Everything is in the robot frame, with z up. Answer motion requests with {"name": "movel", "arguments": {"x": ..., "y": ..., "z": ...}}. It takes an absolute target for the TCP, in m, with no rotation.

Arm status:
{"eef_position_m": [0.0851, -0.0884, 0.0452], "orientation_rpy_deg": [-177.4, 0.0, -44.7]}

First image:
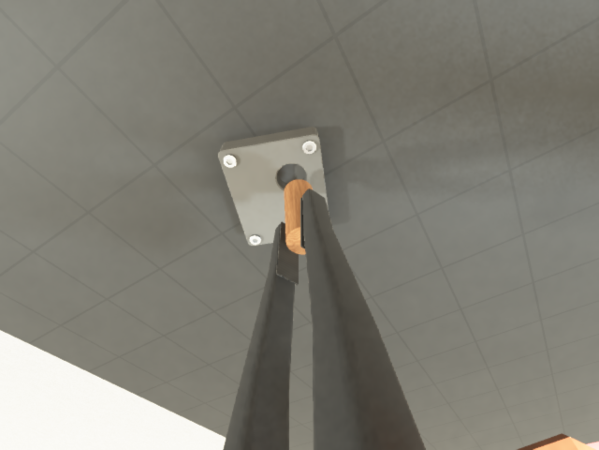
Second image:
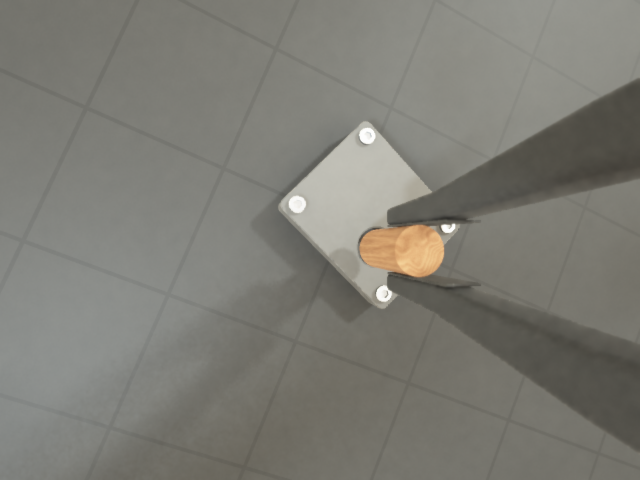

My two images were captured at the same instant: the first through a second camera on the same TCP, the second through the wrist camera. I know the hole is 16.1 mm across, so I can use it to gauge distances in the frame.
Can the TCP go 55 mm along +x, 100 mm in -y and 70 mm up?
{"name": "movel", "arguments": {"x": 0.1401, "y": -0.1884, "z": 0.1152}}
